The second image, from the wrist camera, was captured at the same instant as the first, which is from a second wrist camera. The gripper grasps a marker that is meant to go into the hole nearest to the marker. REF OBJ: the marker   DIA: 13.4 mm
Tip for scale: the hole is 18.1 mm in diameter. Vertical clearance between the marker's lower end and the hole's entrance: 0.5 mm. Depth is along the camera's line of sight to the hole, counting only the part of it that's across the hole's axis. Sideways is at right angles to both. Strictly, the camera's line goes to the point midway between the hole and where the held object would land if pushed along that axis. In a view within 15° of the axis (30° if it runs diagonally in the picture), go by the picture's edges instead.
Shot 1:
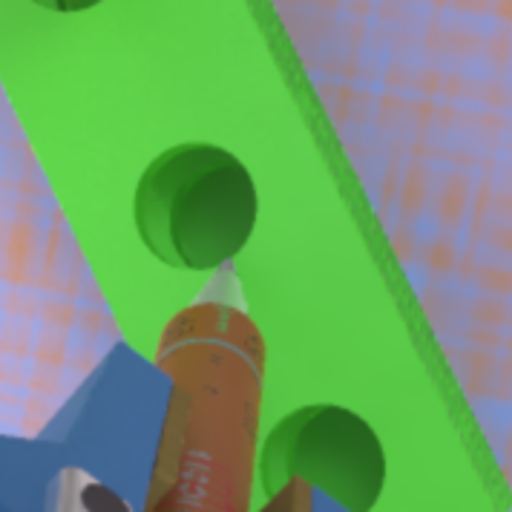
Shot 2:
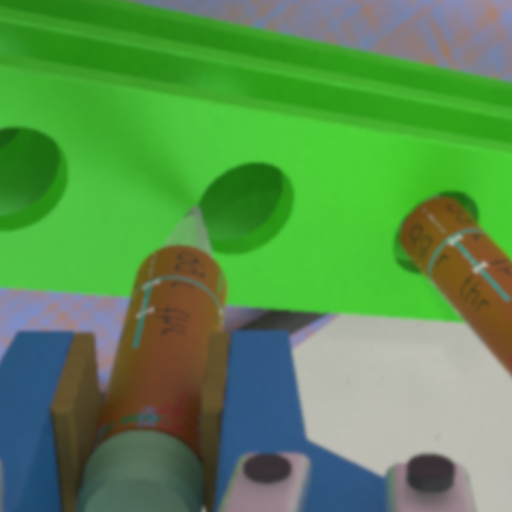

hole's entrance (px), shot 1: (194, 206)
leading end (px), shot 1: (228, 263)
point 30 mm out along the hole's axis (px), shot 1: (129, 175)
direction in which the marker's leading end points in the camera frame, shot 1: [0.00, -0.50, 0.87]
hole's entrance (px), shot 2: (245, 209)
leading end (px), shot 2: (195, 209)
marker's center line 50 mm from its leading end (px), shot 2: (169, 350)
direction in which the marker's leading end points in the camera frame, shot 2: [0.00, -0.50, 0.87]
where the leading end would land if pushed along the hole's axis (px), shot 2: (194, 208)
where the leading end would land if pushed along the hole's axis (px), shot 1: (229, 263)
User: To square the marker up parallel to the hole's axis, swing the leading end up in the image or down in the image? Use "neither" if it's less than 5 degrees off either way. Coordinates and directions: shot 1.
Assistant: down
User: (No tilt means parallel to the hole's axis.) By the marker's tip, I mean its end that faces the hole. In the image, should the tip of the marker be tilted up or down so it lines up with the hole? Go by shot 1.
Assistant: down
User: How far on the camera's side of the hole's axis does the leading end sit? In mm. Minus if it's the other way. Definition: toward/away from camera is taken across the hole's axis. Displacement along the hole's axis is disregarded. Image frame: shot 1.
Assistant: 7.7
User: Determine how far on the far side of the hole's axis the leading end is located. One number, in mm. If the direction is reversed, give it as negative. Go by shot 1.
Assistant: -7.7
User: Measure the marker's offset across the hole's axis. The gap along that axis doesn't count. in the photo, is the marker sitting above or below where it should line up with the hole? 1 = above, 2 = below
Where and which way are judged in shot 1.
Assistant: 2
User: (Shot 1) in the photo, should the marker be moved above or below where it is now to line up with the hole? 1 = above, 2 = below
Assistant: 1
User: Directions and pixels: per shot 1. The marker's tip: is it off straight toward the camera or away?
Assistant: Away, by 20°.
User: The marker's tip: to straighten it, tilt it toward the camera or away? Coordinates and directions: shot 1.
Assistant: Toward, by 20°.
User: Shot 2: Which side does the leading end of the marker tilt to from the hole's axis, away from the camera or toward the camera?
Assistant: away
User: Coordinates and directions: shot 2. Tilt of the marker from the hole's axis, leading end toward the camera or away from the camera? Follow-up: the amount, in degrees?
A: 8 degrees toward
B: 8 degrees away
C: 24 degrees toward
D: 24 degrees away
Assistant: D
